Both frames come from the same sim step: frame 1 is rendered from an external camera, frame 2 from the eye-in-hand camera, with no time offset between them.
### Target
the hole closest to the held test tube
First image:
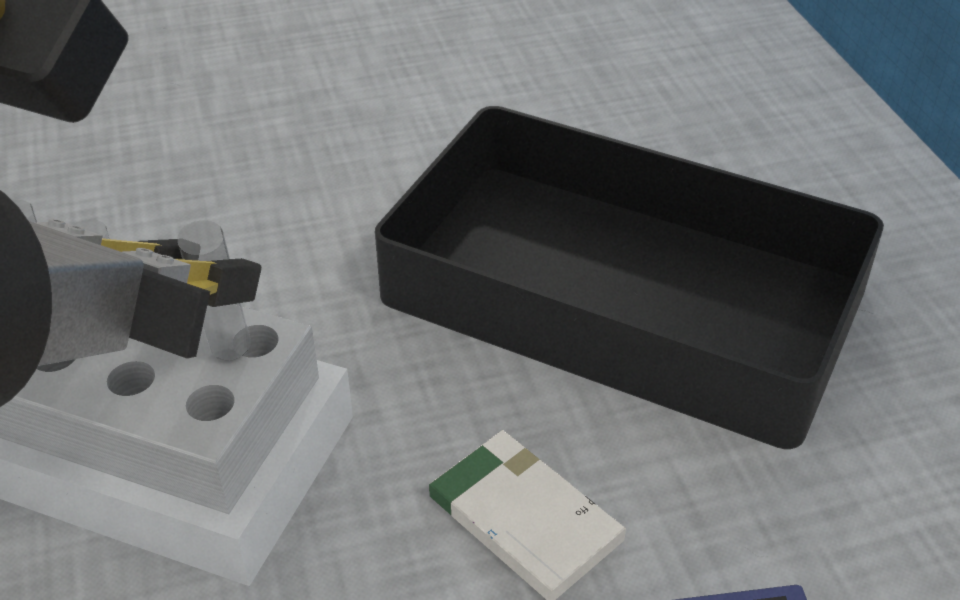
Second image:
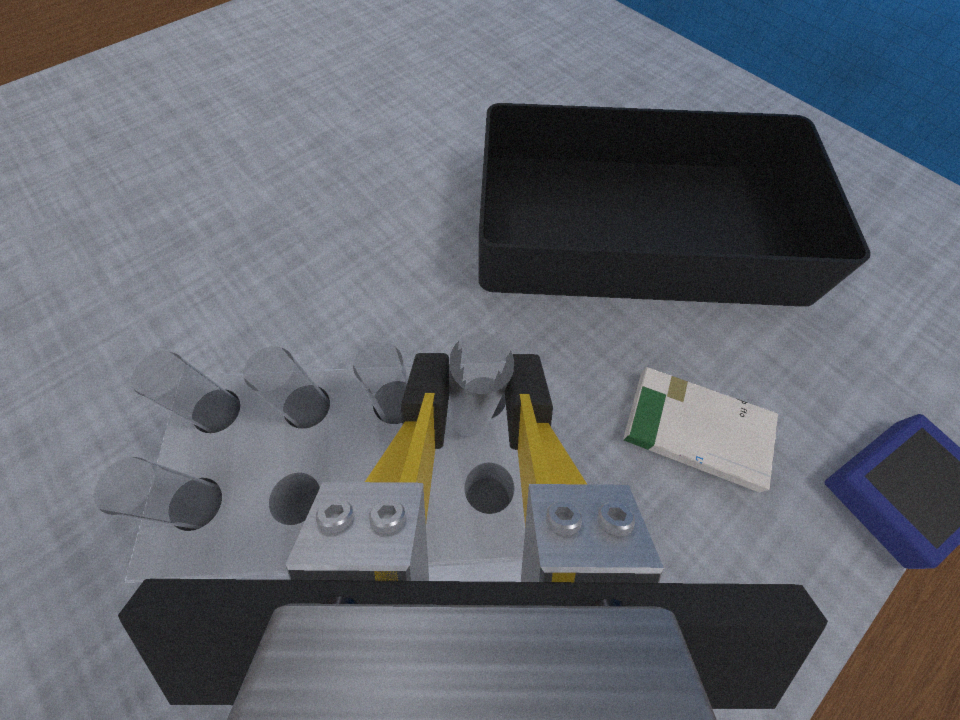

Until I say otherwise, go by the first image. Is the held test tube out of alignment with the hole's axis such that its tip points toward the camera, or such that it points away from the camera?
Away
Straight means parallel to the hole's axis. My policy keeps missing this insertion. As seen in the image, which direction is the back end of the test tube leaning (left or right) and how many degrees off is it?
Left, 2 degrees
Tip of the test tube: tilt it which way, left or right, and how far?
2° to the left
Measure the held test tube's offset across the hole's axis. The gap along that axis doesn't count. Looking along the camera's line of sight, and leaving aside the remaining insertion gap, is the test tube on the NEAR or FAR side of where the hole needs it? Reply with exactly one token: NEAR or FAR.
NEAR
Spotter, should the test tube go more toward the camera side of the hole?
No
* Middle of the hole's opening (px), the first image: [255, 340]
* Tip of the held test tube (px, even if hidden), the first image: [230, 345]
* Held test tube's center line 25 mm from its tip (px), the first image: [219, 307]
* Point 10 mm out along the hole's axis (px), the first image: [252, 323]
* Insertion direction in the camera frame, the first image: [0.01, 0.73, 0.69]
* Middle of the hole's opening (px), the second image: [483, 397]
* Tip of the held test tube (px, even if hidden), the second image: [469, 415]
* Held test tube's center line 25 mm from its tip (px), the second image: [472, 400]
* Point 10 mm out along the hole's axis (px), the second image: [484, 388]
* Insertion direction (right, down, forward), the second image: [-0.01, 0.44, 0.90]
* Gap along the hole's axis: 3.3 mm
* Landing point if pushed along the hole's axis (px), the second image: [469, 418]
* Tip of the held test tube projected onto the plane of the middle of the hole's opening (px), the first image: [231, 350]
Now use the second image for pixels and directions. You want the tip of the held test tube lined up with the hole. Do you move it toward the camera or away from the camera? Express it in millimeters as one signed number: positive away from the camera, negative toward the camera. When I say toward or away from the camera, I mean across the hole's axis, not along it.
8.7
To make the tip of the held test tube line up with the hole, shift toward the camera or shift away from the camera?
Away
